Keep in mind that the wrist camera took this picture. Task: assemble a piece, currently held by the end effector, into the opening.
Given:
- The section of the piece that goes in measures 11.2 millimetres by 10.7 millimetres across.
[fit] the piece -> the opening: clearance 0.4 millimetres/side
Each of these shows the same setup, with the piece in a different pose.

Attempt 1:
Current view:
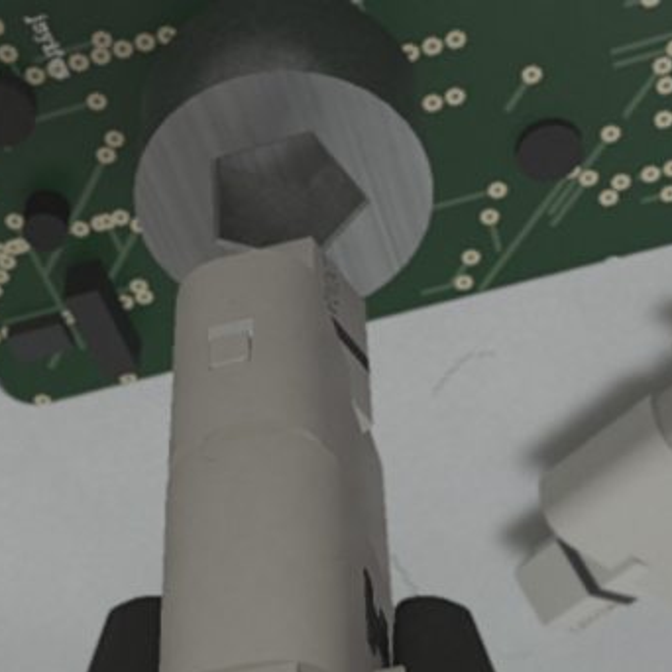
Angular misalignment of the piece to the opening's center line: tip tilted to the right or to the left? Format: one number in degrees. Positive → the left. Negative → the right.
0
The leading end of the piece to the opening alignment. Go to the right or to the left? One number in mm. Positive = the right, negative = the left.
0.1
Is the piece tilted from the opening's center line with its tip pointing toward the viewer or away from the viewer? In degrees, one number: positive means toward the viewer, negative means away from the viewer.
0
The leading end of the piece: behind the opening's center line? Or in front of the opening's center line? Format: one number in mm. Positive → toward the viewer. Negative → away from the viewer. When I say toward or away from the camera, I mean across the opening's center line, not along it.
0.0
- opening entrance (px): [283, 202]
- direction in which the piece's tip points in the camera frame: [0.00, -0.73, 0.68]

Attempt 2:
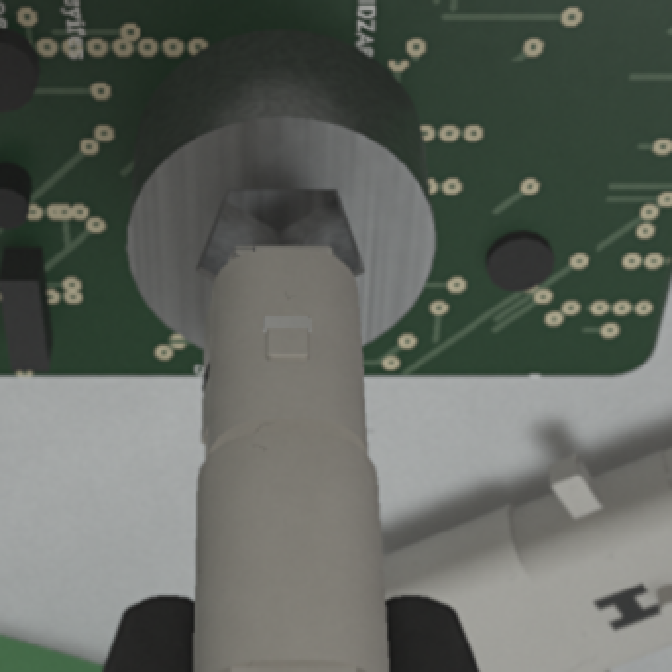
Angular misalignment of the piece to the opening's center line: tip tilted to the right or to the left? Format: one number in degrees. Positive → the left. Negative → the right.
0
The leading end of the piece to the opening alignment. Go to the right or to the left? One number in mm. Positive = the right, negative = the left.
0.0
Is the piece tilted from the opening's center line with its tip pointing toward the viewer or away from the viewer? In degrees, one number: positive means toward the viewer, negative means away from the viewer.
0
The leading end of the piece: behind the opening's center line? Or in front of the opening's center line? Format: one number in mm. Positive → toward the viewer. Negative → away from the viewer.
0.0
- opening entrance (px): [280, 249]
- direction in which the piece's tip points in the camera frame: [0.00, -0.73, 0.68]

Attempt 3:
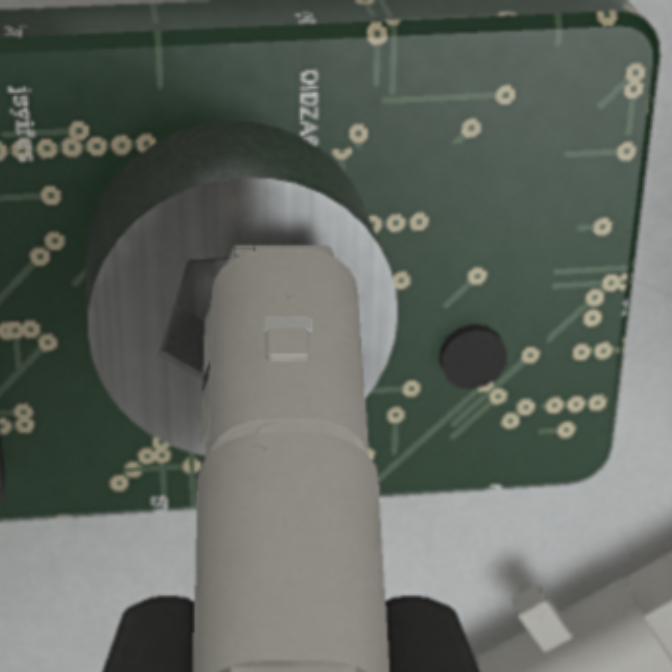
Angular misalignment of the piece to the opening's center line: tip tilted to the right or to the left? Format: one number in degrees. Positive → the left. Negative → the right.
-8
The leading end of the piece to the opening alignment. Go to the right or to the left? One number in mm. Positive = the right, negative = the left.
-3.2
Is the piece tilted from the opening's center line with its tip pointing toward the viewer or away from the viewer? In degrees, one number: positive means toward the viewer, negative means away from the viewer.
12
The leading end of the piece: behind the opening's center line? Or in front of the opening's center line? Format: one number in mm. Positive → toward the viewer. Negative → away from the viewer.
2.4
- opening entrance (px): [243, 325]
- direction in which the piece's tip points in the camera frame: [0.00, -0.73, 0.68]
